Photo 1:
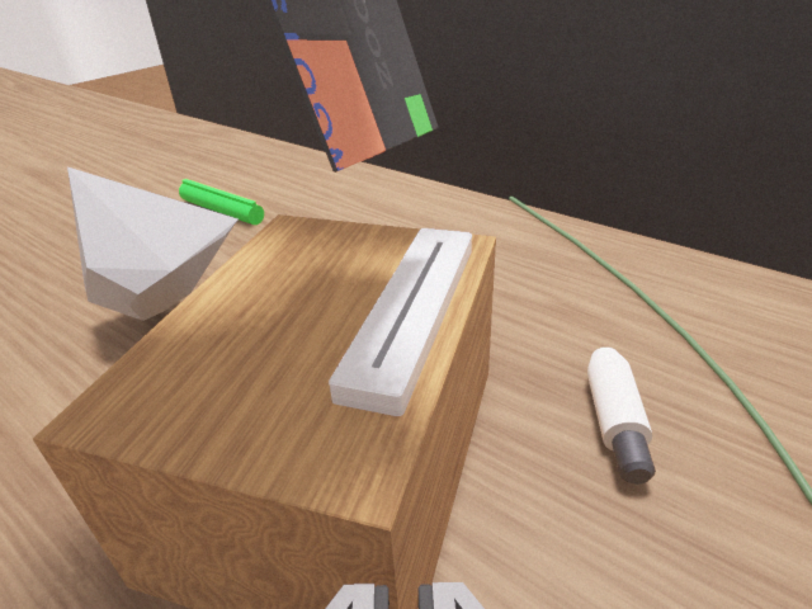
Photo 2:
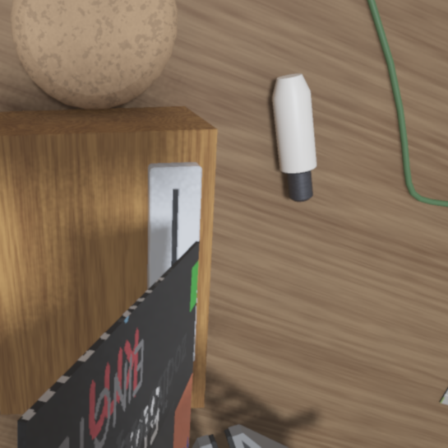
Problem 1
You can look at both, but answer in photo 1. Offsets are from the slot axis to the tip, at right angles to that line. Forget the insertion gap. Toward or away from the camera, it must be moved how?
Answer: Away from the camera
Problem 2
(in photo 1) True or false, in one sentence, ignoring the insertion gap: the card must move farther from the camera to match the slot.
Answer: True, it must move farther from the camera.
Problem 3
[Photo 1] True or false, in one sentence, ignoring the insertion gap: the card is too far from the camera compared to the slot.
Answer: False, it is not too far from the camera.
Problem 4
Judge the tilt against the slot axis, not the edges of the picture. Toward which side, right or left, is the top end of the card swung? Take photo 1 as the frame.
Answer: left
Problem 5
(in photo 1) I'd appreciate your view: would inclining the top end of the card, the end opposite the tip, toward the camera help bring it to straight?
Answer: Yes
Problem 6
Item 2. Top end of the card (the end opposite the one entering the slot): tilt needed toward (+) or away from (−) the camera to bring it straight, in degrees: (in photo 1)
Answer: 17.6°
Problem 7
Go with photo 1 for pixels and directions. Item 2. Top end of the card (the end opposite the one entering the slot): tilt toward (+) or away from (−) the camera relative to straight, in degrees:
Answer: -17.6°
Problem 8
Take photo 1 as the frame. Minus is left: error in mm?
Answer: -1.9 mm
